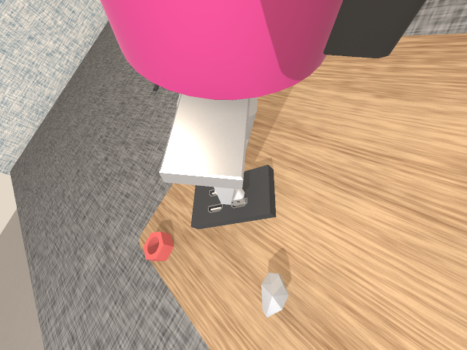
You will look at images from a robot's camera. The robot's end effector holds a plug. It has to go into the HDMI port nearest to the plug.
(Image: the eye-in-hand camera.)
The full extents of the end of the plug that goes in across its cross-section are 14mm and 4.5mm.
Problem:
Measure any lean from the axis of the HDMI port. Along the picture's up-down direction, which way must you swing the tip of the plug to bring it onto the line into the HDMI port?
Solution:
Upward
